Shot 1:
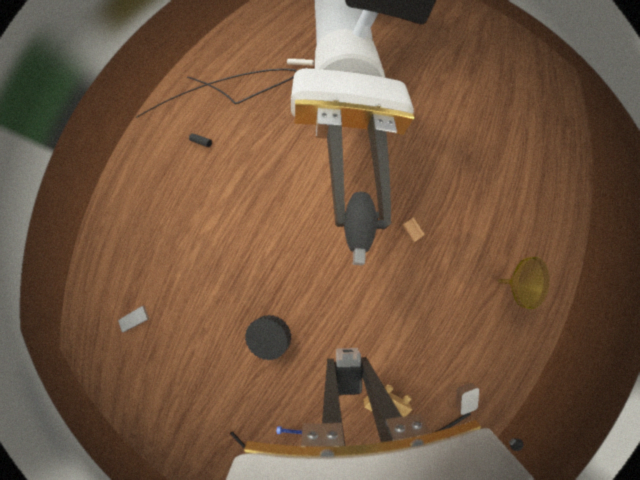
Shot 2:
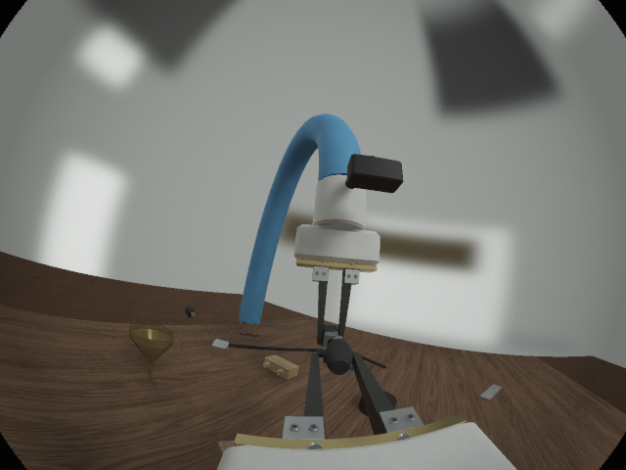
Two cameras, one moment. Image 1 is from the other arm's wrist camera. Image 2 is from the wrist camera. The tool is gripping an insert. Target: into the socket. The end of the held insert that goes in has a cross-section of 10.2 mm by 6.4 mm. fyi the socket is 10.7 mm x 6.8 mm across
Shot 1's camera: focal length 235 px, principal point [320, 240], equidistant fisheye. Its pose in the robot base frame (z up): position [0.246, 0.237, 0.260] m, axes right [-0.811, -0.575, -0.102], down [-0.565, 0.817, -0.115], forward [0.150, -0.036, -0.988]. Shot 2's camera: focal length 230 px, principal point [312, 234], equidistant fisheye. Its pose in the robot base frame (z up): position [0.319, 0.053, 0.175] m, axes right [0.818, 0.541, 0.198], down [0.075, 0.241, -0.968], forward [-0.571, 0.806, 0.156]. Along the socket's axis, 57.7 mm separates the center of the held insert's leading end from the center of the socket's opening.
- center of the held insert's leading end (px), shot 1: [358, 264]
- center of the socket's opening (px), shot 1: [347, 350]
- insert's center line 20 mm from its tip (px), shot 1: [360, 231]
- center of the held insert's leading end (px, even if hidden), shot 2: [337, 340]
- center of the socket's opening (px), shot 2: [330, 343]
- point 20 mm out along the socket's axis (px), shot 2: [332, 351]
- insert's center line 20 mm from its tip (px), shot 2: [338, 351]
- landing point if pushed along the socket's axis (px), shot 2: [331, 318]
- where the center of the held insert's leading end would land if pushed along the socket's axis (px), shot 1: [359, 361]
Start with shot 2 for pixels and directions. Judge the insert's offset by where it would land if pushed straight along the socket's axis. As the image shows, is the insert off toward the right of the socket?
Yes
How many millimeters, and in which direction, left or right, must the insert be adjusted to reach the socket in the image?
6.6 mm, left
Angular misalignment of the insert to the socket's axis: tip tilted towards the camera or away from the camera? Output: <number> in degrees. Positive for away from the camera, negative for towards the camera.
+1
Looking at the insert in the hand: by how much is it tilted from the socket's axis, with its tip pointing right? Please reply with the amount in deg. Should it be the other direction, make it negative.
+4
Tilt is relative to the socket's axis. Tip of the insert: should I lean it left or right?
Left.
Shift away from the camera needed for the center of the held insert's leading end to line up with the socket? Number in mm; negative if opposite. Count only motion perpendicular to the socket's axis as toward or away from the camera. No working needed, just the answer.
+30.0
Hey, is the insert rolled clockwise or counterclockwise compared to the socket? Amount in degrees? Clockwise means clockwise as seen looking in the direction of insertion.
Hard to tell from this view: probably between 16 deg clockwise and 14 deg counterclockwise. I'd look again from closer, or from another side.
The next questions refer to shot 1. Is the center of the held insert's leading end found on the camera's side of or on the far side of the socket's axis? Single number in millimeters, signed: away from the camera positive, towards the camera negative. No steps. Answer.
-29.8
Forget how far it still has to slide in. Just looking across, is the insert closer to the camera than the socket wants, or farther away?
closer
